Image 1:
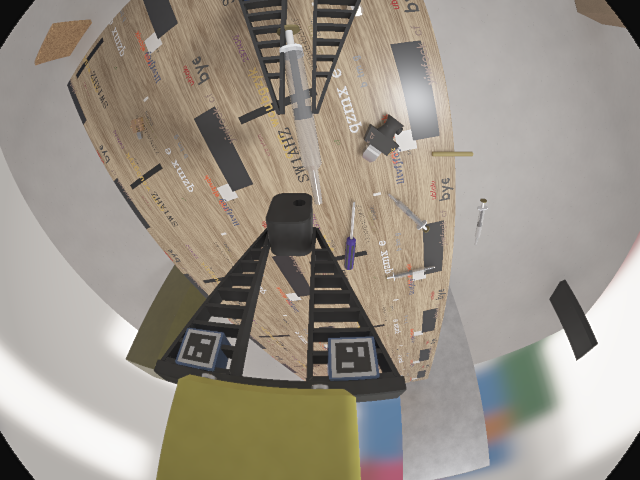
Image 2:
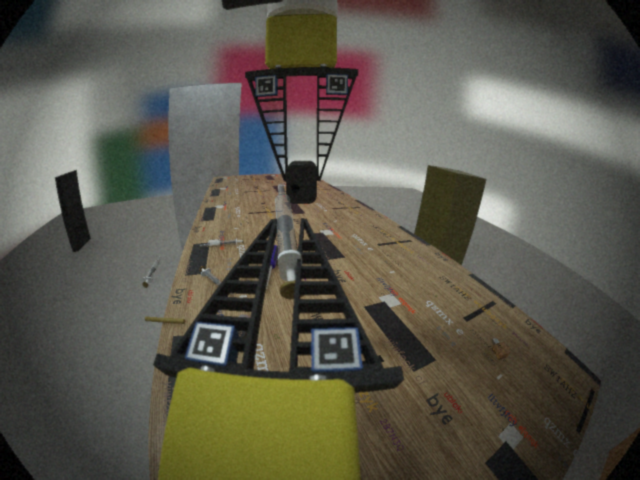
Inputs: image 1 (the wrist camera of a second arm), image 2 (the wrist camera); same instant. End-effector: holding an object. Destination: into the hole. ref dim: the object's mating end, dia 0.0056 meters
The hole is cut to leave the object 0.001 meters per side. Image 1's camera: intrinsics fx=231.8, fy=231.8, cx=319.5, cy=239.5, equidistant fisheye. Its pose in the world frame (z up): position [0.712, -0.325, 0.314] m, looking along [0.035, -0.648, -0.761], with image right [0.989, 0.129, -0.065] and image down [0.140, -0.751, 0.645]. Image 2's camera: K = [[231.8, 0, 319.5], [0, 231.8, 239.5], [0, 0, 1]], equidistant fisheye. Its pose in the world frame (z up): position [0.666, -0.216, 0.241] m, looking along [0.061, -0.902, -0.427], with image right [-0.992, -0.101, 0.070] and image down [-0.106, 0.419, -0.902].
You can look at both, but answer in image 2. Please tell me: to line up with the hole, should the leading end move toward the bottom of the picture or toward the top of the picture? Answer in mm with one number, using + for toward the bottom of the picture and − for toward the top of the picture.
3

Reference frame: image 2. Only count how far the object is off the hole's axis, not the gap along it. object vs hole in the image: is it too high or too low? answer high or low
high

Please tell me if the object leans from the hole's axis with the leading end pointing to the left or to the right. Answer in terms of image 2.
left

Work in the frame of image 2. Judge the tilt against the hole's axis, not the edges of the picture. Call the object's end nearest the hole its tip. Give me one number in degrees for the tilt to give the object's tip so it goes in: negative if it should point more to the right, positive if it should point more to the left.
-9.1°

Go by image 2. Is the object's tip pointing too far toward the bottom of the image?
No

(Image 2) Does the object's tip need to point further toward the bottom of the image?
Yes
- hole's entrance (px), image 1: (299,202)
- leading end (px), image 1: (318,203)
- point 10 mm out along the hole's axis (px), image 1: (298,187)
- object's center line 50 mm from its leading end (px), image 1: (303,115)
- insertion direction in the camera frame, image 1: [0.00, 0.77, 0.63]
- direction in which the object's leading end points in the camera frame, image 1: [0.16, 0.90, 0.41]
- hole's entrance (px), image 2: (295,188)
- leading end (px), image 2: (281,186)
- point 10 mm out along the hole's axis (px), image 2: (294,191)
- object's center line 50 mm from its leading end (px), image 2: (284,222)
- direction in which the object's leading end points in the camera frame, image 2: [-0.19, -0.64, 0.74]
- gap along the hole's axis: 1 mm
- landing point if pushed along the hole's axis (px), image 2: (281,185)
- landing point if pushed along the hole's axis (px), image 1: (318,205)

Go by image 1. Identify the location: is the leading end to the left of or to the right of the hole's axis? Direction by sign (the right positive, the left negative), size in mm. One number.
11

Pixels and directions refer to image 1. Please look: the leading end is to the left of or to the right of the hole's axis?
right
